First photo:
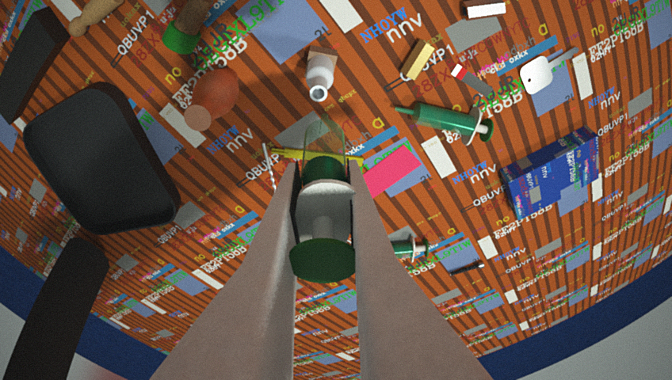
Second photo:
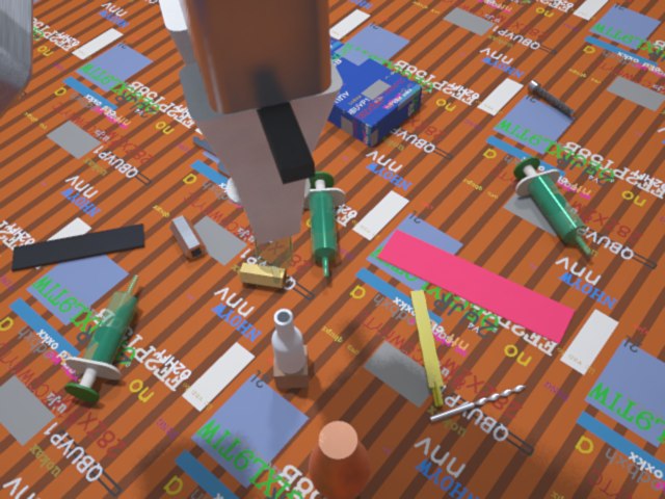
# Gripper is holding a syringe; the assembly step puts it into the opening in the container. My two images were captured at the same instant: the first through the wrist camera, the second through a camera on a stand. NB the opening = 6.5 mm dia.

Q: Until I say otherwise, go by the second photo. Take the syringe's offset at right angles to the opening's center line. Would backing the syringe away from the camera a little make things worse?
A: Yes
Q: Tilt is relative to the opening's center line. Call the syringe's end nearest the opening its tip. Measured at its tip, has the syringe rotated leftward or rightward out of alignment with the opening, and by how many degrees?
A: Leftward, 3°
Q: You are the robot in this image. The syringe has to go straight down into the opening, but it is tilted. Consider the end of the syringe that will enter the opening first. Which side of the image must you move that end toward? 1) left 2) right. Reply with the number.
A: 2
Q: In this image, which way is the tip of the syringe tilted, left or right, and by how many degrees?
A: Left, 3 degrees
